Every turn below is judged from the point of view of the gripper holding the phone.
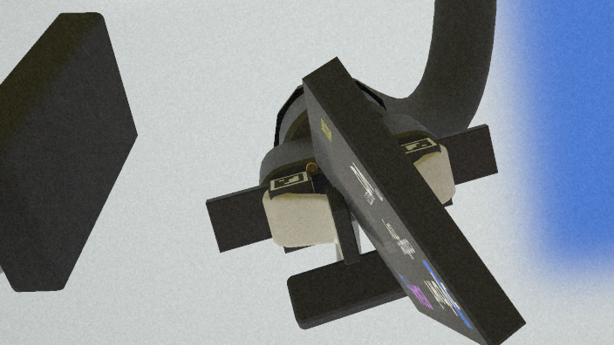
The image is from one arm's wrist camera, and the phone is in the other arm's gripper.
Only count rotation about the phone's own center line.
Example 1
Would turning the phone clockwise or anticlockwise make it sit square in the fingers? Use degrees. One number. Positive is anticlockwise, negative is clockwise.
19.4
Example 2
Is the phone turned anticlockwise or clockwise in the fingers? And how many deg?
Clockwise, 19.4 degrees
